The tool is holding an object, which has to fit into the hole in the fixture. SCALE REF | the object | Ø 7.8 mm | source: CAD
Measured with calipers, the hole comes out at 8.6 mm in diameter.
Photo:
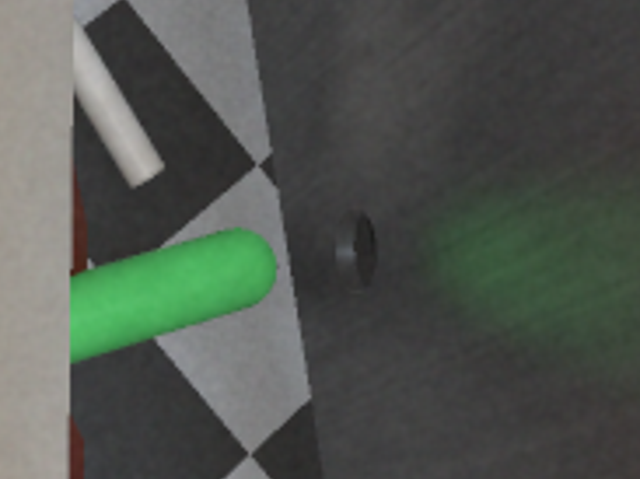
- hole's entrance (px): [355, 250]
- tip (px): [270, 258]
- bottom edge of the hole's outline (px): [357, 294]
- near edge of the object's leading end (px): [279, 257]
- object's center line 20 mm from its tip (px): [88, 313]
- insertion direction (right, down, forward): [0.91, -0.12, 0.40]
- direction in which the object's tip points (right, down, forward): [0.85, -0.33, 0.40]
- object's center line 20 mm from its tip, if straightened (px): [76, 269]
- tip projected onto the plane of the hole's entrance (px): [347, 254]
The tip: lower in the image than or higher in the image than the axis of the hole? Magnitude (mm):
0 mm
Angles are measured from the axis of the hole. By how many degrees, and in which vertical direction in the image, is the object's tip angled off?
12° up
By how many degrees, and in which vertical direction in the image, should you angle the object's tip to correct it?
12° down
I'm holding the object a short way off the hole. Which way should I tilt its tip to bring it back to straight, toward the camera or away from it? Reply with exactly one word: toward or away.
toward
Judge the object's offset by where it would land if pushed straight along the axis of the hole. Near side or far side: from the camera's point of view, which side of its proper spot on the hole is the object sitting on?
Far side
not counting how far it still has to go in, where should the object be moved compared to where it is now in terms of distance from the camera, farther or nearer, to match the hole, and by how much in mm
nearer, 2 mm
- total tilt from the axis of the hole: 12°
